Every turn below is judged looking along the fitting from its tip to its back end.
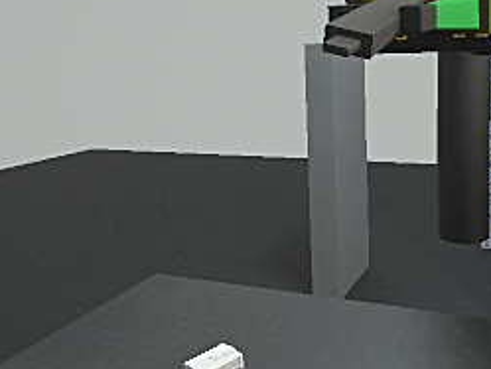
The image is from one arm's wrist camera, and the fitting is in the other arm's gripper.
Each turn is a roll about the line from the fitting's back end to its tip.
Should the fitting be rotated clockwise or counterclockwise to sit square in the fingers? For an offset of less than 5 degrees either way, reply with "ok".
Counterclockwise
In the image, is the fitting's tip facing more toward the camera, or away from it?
Toward
